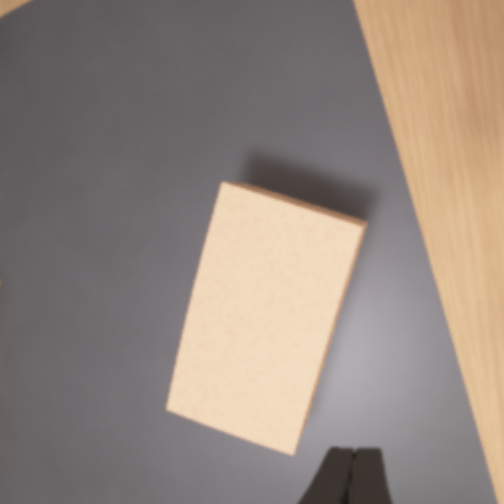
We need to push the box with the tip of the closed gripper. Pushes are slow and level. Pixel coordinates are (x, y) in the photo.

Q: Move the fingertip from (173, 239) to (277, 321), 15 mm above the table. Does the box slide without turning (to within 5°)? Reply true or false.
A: true
